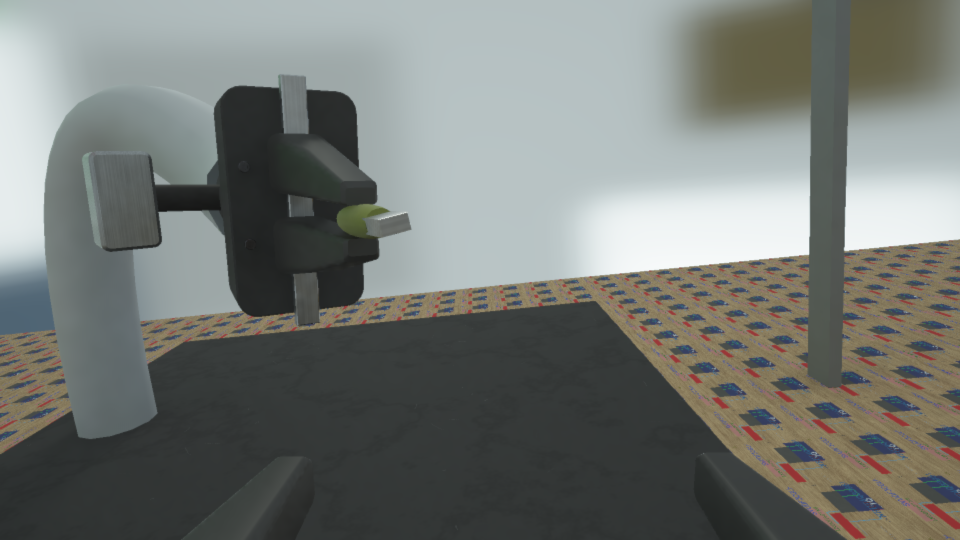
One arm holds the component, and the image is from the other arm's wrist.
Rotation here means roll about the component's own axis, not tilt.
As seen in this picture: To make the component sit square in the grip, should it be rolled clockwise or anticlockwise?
Clockwise
